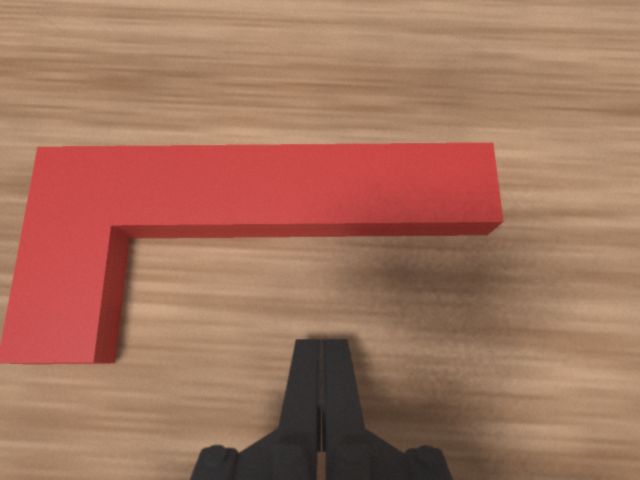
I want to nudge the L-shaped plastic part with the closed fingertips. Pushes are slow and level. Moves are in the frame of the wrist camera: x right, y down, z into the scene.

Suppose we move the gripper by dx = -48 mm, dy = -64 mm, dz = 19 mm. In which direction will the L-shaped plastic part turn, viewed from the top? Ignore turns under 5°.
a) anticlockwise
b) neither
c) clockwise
b

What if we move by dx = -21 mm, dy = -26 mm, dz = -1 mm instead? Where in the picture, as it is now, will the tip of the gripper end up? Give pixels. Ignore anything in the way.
(251, 275)

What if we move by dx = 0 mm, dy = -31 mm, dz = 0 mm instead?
(321, 259)

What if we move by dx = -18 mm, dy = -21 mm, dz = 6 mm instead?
(263, 288)
